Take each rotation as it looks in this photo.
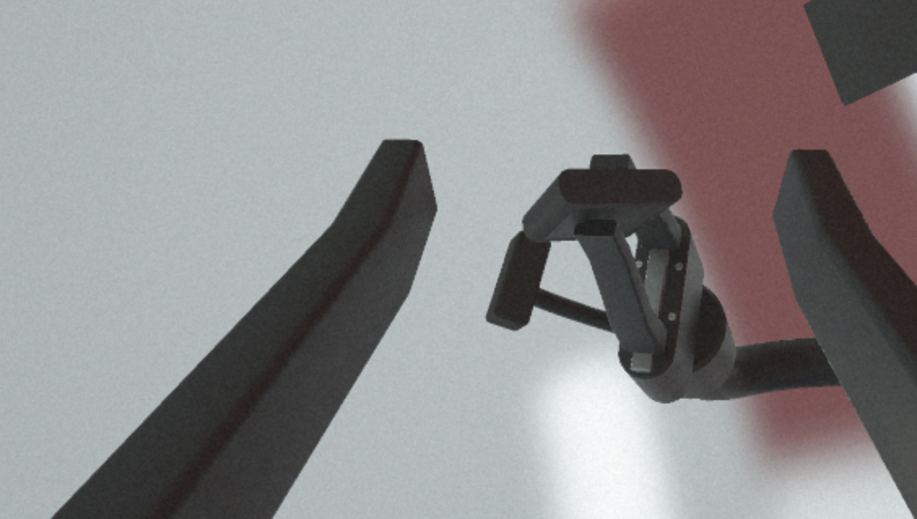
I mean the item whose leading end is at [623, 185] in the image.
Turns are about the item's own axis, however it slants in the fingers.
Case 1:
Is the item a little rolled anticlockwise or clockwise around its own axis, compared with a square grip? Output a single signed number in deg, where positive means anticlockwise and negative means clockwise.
23.7
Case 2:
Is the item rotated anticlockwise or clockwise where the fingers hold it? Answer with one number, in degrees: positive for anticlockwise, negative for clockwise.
23.7
